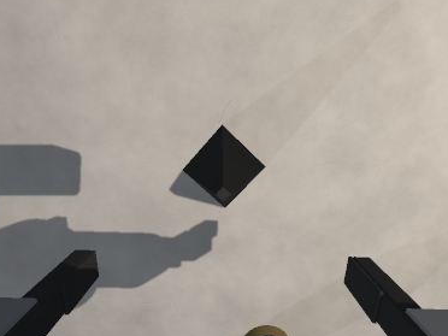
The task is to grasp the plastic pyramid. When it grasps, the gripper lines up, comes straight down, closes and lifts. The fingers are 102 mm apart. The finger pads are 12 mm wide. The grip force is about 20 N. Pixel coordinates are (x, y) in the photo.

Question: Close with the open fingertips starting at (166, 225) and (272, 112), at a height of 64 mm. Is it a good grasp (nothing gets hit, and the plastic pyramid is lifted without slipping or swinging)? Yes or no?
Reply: Yes
